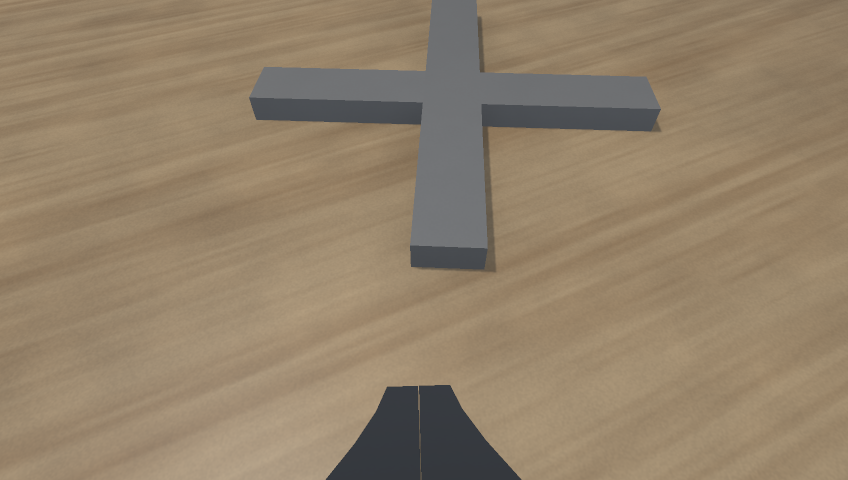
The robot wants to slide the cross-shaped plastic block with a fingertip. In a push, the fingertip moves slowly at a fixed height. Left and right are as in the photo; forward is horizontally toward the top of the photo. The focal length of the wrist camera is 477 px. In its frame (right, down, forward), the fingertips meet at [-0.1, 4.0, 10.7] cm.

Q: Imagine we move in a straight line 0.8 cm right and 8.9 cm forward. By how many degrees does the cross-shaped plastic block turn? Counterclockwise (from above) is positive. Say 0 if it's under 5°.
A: 0

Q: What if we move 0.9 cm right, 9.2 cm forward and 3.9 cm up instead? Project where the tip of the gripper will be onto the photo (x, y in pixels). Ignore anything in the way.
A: [450, 46]

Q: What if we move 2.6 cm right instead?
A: [535, 420]
